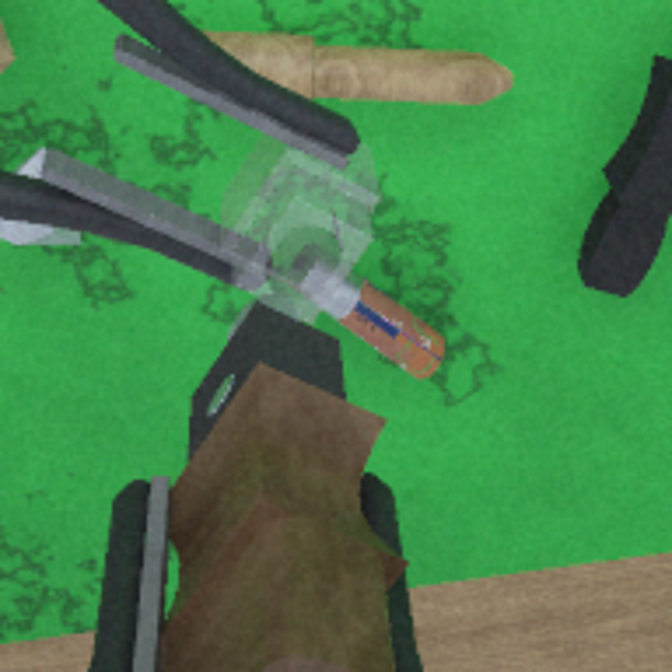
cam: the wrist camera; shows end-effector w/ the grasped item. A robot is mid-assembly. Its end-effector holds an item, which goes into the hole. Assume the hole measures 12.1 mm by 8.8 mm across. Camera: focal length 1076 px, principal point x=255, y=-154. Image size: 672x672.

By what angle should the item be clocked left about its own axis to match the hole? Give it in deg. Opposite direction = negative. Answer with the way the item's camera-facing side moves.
-1.6
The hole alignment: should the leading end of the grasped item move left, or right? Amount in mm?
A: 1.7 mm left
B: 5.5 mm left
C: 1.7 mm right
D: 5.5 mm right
D
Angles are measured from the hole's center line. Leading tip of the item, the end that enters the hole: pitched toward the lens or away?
Toward the lens
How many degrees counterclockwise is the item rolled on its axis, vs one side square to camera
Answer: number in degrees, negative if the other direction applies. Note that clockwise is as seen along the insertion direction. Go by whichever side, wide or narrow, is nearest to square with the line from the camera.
-30.6
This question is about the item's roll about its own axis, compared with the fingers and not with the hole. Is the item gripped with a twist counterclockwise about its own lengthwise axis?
No
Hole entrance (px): x=303, y=262
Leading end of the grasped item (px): x=263, y=325
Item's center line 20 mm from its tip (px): x=266, y=461
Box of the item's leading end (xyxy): [229, 293, 298, 357]
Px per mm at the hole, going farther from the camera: 6.4
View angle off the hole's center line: 35.7 degrees
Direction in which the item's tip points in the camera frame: [-0.01, -0.31, 0.95]
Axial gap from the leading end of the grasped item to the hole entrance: 10.8 mm
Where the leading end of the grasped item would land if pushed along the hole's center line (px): x=262, y=271
